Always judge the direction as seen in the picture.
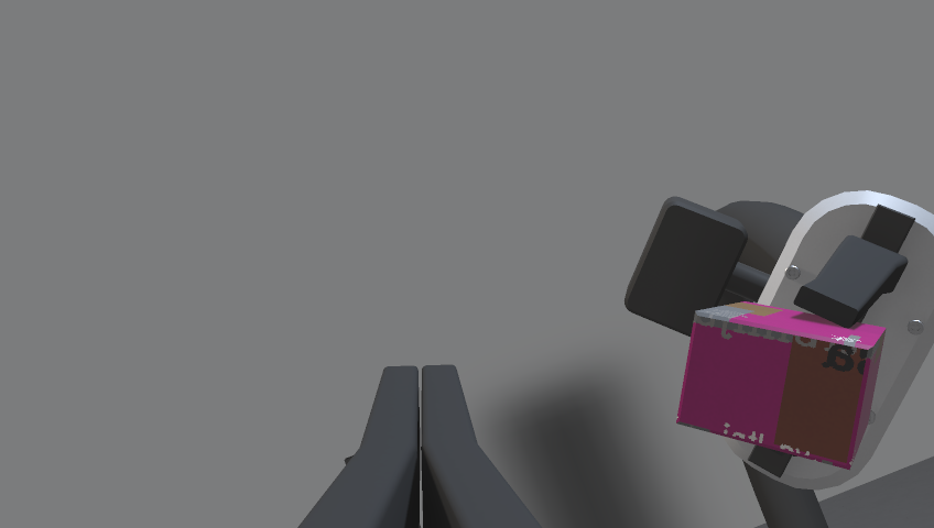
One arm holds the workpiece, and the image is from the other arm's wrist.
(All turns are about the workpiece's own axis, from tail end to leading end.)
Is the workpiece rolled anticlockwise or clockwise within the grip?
Anticlockwise
